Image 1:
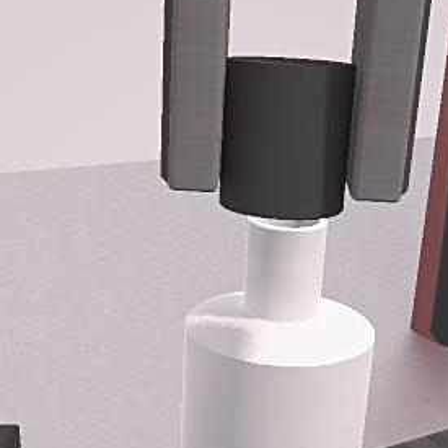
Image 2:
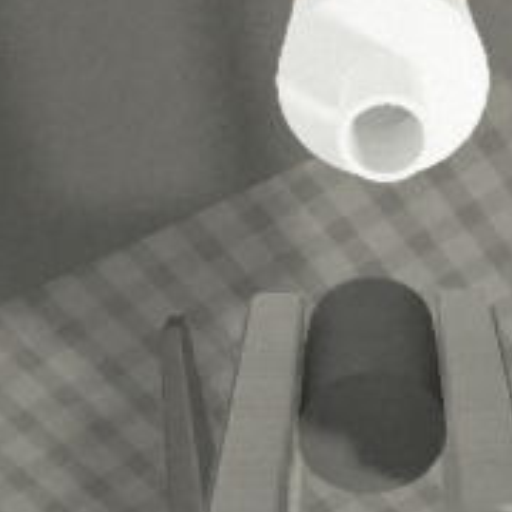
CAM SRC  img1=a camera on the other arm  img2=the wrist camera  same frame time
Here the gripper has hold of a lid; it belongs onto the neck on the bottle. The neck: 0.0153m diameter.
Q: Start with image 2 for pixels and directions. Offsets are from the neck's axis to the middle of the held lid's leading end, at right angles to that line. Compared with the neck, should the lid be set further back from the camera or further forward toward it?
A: Further forward
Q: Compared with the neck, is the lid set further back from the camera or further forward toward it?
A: Further back
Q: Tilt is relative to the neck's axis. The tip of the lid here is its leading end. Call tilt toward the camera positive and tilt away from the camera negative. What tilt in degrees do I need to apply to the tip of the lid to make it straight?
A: +3°
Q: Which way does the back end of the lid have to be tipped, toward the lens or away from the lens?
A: Away from the lens
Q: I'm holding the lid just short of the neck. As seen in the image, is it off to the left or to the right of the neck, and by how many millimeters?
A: To the left, 3.0 mm
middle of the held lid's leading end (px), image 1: [280, 206]
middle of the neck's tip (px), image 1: [287, 218]
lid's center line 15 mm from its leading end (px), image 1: [287, 111]
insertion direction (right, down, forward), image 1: [-0.05, 0.92, 0.38]
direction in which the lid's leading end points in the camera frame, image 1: [-0.05, 0.94, 0.32]
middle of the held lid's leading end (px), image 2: [371, 330]
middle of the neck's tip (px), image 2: [386, 139]
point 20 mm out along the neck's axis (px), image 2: [389, 206]
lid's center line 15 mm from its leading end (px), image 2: [371, 395]
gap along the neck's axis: 10.0 mm
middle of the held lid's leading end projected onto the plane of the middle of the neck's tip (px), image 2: [370, 291]
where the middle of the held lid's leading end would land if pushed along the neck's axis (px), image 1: [276, 265]
